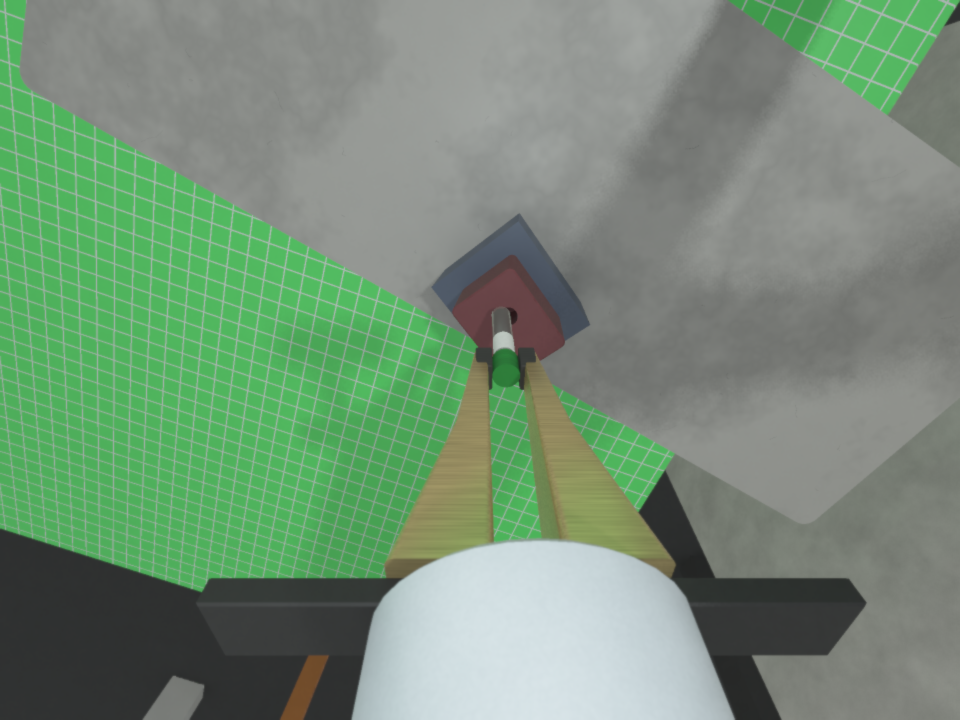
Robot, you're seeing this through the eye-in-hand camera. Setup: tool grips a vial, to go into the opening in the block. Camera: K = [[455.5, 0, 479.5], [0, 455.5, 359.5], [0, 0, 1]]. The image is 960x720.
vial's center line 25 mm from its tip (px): [502, 339]
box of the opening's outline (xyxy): [498, 307, 517, 325]
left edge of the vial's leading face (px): [492, 313]
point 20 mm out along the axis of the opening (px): [506, 329]
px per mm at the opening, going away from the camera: 1.9
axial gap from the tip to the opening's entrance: 0.81 cm
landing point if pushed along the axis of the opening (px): [501, 309]

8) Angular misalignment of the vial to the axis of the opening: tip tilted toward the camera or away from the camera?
toward

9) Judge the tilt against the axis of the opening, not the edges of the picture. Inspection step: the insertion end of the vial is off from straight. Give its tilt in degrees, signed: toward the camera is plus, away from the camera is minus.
8°

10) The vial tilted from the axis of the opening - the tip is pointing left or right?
left

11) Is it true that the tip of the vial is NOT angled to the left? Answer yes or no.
no

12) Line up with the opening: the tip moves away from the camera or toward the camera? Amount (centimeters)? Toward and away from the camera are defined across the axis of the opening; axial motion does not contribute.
0.33 cm away

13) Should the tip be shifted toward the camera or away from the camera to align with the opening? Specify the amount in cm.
0.33 cm away
